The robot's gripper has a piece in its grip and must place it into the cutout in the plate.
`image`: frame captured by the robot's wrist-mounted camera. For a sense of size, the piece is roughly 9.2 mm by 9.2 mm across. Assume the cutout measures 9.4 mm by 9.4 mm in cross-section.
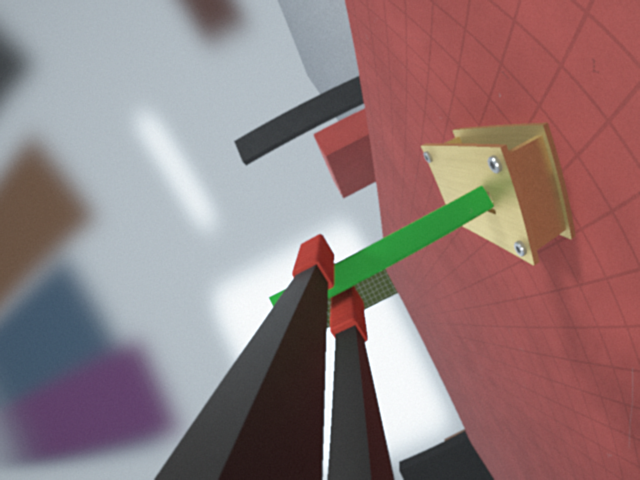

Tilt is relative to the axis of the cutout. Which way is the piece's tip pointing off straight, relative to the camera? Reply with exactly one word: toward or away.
away
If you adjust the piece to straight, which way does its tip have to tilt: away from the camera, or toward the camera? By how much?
Toward the camera, 7 degrees
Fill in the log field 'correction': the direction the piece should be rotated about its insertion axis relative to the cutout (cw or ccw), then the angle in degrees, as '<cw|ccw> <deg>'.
cw 26
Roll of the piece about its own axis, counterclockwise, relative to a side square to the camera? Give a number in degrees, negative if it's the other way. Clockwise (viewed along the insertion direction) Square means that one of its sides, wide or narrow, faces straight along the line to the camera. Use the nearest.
+3
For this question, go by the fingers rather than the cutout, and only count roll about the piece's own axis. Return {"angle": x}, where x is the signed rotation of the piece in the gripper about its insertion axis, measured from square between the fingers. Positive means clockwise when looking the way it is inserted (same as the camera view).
{"angle": -25}
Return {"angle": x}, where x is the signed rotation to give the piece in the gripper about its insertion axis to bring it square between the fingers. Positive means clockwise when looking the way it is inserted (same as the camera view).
{"angle": 25}
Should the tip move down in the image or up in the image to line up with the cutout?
down
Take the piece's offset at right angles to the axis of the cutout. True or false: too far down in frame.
False
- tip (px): (483, 199)
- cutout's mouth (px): (486, 201)
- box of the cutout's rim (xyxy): [476, 188, 496, 215]
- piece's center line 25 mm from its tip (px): (430, 228)
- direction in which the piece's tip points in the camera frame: [0.89, -0.45, 0.05]
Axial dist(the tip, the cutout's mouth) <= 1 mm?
yes
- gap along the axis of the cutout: 1 mm
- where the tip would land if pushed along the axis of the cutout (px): (484, 198)
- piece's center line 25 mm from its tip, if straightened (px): (427, 229)
